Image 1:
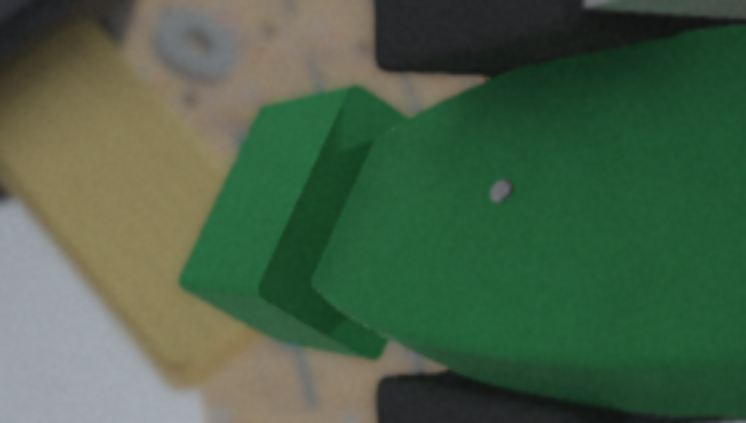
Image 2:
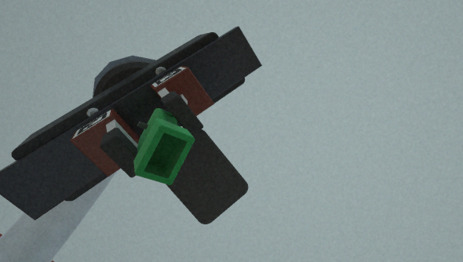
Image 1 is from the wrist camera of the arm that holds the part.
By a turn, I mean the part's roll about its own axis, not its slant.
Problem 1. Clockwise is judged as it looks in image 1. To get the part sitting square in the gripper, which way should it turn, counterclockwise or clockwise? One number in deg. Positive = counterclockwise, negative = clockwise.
28

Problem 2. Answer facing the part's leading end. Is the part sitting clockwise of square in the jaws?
no

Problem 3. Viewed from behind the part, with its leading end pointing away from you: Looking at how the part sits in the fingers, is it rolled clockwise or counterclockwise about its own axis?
clockwise
